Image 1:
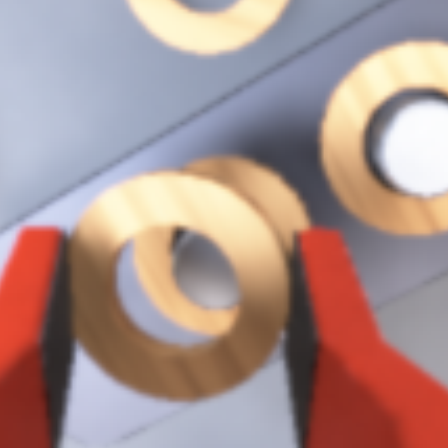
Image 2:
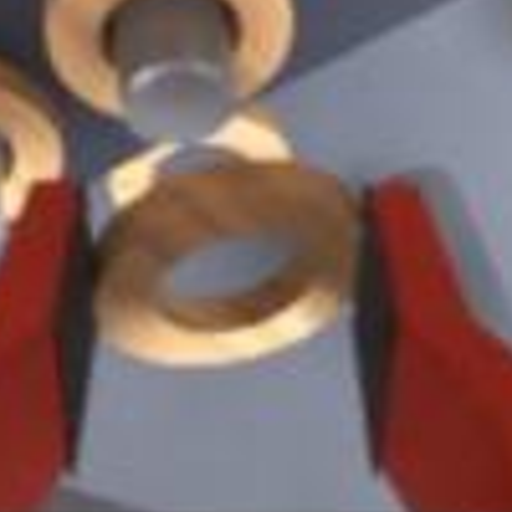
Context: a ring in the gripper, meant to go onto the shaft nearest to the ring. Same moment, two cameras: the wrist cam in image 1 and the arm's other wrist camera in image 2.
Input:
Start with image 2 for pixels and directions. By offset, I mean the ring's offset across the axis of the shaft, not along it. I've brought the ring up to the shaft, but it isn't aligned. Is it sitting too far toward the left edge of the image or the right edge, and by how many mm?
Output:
The right edge, 3.6 mm

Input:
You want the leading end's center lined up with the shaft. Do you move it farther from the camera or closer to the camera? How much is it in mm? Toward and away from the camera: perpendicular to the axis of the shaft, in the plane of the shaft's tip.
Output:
3.8 mm closer

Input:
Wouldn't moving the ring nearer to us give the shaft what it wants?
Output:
Yes
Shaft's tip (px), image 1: x=215, y=268
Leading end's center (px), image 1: x=180, y=281
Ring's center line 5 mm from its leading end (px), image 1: x=173, y=289
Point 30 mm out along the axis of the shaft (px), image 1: x=199, y=315
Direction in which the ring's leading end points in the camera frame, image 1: [0.20, -0.26, 0.95]
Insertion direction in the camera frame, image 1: [0.10, -0.27, 0.96]
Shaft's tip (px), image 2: x=180, y=110
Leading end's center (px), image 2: x=225, y=249
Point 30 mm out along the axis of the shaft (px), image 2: x=202, y=279
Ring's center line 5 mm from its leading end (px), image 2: x=233, y=279
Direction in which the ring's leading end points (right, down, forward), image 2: [-0.23, -0.79, 0.57]
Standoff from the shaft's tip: 23.0 mm
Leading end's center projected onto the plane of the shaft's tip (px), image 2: x=207, y=124
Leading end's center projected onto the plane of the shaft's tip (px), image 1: x=195, y=250
